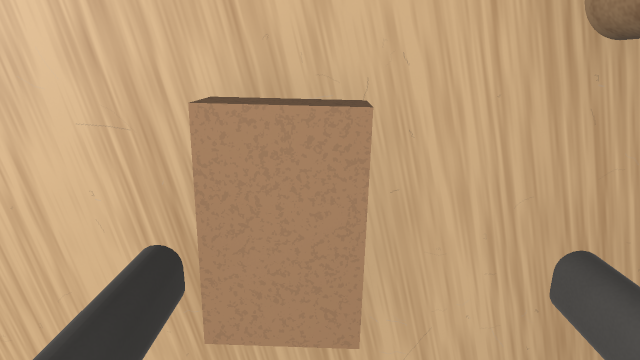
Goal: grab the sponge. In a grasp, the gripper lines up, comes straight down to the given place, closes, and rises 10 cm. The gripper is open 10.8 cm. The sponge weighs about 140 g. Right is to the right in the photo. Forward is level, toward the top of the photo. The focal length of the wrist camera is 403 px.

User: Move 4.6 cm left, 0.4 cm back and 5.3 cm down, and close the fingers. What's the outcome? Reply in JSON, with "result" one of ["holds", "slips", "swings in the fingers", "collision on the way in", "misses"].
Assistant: {"result": "holds"}

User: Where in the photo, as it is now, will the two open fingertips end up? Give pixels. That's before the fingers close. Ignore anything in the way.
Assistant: (123, 219) and (373, 222)

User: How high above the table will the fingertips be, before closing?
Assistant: 0.7 cm
